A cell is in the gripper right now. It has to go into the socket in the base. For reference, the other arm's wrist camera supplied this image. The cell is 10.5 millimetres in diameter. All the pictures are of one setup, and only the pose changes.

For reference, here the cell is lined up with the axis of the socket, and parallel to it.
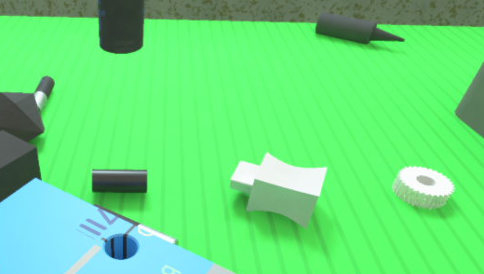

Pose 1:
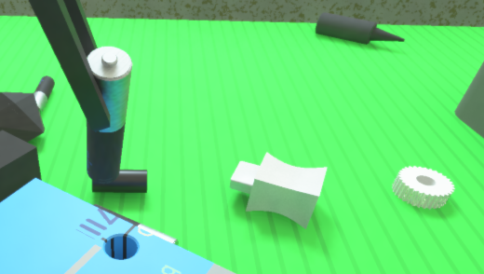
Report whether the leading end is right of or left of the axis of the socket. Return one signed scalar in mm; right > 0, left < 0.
-5.5
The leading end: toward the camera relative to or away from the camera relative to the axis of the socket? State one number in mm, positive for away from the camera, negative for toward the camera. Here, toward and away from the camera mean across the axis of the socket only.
7.3
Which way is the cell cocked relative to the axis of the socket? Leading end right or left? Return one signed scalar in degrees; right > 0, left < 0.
-3
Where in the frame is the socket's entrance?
[121, 246]
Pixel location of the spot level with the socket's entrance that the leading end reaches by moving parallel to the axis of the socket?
[105, 231]

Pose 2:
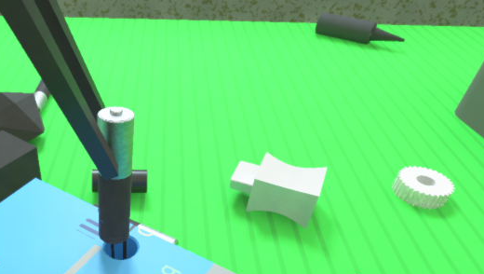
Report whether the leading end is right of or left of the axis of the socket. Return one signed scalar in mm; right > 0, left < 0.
-2.4
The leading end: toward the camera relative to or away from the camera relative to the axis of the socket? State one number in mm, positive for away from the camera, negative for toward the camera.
1.7
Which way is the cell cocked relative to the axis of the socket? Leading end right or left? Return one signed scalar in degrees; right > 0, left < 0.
-1
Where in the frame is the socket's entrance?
[121, 246]
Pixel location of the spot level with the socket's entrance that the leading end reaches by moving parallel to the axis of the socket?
[114, 242]

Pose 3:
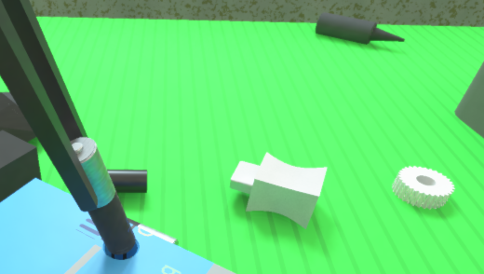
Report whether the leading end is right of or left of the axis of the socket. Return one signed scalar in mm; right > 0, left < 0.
0.0
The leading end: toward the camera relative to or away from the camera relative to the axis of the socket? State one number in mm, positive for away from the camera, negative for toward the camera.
0.0
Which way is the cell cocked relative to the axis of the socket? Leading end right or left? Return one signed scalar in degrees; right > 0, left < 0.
15
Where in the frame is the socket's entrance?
[121, 246]
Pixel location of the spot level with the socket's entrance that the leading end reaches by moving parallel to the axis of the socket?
[121, 246]
